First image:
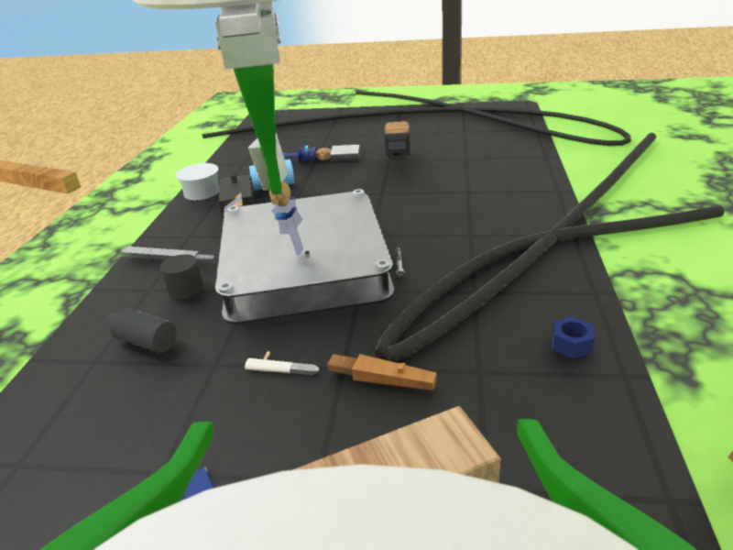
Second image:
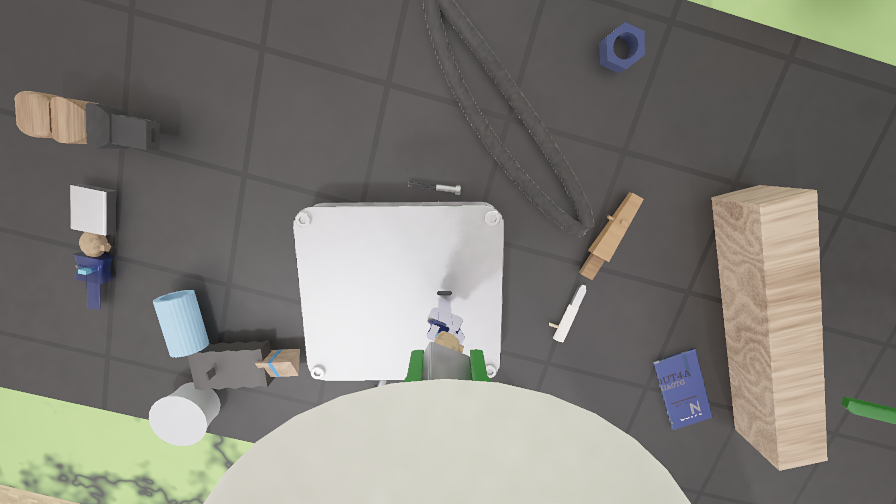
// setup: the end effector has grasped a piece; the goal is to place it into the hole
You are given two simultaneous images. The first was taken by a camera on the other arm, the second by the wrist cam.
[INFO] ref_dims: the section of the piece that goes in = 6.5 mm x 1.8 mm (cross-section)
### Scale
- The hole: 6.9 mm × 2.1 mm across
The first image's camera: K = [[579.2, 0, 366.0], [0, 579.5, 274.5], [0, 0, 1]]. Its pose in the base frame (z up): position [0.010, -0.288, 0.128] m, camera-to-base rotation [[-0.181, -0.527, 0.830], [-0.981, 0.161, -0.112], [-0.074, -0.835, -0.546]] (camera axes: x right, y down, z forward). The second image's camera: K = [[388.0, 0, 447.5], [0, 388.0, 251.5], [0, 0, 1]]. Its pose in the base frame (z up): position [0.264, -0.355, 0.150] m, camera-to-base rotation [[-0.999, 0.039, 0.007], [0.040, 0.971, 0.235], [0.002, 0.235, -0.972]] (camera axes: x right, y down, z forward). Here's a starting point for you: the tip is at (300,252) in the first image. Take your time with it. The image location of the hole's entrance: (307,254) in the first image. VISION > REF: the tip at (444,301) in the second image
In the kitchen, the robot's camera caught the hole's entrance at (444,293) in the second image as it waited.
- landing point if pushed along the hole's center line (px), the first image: (300,255)
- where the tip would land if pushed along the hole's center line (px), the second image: (444,300)

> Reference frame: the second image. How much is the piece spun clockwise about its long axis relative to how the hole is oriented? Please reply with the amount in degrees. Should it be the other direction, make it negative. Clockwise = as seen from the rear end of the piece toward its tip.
+26

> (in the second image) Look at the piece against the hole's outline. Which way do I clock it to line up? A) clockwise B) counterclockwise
B

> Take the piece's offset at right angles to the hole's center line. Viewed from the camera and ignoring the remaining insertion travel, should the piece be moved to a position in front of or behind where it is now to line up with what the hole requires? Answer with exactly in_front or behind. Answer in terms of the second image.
in_front
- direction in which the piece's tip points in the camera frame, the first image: [0.21, 0.79, 0.57]

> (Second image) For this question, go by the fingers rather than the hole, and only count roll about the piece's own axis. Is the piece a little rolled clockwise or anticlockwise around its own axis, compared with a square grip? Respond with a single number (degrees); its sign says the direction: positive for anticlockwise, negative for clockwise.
-26
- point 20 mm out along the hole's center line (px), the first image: (302,219)
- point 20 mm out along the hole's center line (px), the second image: (444,309)
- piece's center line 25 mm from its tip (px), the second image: (445,331)
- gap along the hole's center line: 1.9 mm

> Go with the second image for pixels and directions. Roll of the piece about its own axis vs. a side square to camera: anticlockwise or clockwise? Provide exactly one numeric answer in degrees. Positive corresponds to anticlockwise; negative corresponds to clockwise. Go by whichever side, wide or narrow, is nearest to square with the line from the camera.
-28

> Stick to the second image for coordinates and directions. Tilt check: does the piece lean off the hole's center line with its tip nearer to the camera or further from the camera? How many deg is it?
8° nearer

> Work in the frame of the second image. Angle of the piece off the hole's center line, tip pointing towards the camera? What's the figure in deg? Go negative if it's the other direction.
+8
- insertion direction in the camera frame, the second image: [0.00, -0.23, 0.97]
